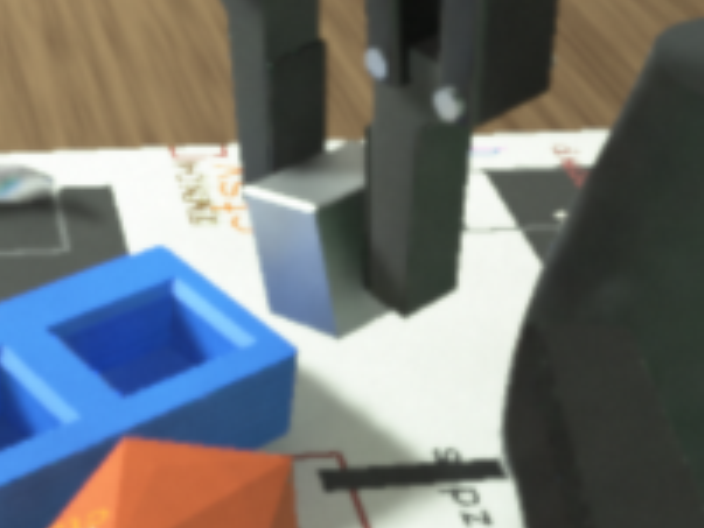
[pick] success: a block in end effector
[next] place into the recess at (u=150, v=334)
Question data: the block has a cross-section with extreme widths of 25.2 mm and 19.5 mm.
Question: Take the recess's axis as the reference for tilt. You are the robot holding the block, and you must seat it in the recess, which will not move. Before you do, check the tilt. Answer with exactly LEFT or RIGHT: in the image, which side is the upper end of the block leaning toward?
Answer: LEFT

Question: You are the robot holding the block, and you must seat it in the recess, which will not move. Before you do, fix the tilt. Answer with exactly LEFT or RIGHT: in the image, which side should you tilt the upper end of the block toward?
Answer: RIGHT

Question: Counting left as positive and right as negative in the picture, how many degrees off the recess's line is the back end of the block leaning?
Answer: 16°

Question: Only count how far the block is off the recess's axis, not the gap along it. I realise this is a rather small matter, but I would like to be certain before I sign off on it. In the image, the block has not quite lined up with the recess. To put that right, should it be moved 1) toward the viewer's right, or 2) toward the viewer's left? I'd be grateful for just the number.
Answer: 2

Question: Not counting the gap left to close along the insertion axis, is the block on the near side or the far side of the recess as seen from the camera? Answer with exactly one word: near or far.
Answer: near

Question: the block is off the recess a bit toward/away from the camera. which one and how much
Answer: toward, 3 mm

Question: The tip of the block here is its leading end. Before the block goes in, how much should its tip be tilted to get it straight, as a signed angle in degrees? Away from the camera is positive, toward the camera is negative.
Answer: +10°

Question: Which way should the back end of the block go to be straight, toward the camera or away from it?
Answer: Toward the camera, by 10°.

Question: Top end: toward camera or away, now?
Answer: away
